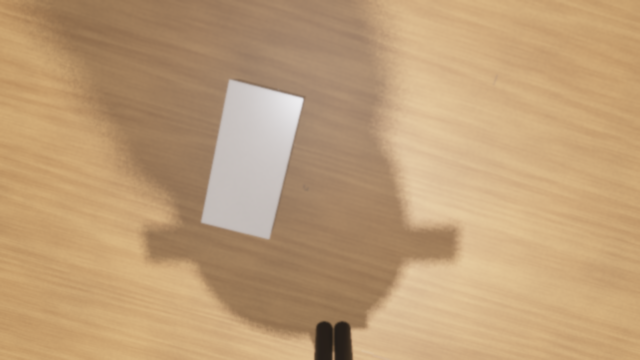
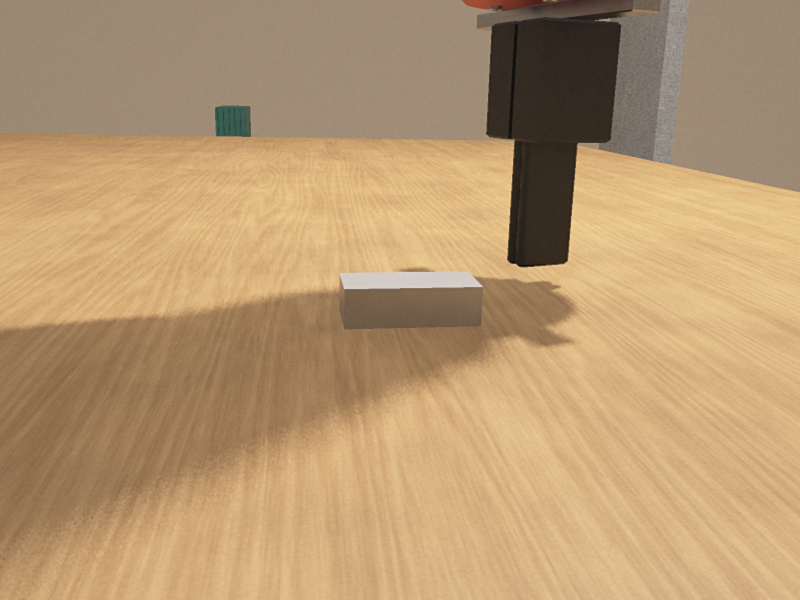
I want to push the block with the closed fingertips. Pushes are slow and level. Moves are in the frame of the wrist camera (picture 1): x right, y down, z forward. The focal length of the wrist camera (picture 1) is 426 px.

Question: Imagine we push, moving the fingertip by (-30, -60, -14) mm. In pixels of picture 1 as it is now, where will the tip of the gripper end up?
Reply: (231, 165)

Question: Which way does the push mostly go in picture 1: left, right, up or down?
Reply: up

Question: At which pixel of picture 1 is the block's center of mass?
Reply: (254, 158)

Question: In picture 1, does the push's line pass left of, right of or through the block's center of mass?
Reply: Left of it

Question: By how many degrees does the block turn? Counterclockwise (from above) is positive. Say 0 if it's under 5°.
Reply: -51
